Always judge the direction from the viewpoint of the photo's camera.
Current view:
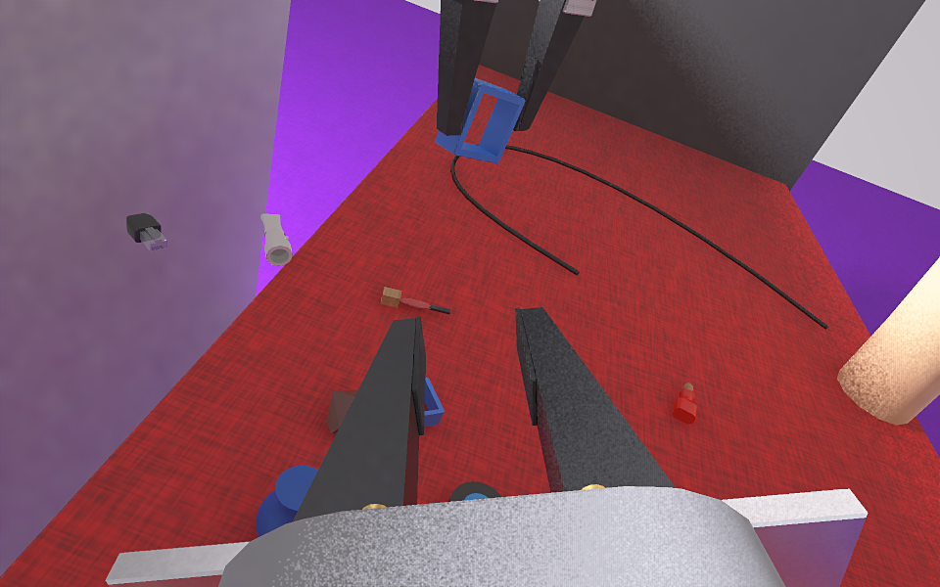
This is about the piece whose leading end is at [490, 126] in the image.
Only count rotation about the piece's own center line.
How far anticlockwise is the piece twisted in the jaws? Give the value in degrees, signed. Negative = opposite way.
-12.5
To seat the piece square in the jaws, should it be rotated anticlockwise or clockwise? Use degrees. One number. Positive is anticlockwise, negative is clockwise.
12.5
